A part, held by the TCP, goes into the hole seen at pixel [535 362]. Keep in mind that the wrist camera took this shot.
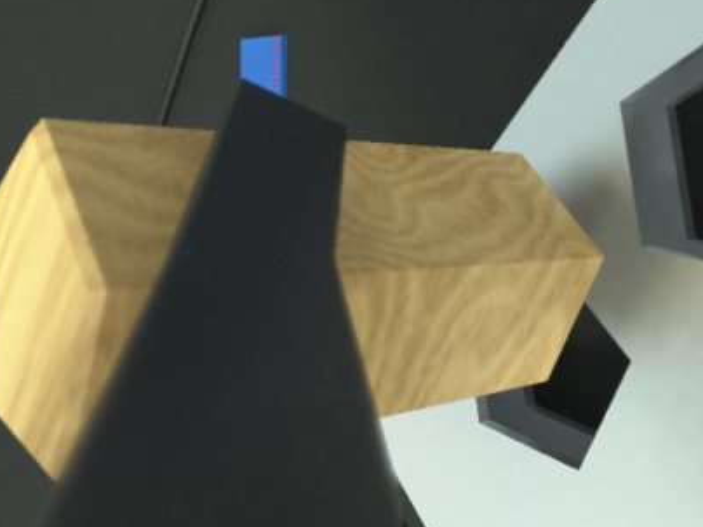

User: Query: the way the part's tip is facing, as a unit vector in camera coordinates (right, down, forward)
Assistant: [0.75, -0.01, 0.67]
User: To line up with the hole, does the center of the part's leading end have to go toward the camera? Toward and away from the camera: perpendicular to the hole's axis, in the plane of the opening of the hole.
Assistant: No
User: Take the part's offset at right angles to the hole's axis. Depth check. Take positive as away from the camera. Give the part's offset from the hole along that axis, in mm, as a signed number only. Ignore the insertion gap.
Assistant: -8.9
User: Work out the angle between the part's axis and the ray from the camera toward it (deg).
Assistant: 40°
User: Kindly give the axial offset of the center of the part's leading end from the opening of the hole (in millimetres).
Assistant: 11.3 mm
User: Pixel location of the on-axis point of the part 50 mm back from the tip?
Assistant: [265, 286]
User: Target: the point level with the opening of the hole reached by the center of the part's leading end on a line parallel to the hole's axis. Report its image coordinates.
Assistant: [550, 262]
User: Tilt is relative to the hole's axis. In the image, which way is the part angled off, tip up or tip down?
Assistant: Tip down
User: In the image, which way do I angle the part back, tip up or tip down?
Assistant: Tip up
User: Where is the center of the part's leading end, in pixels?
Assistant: [510, 268]
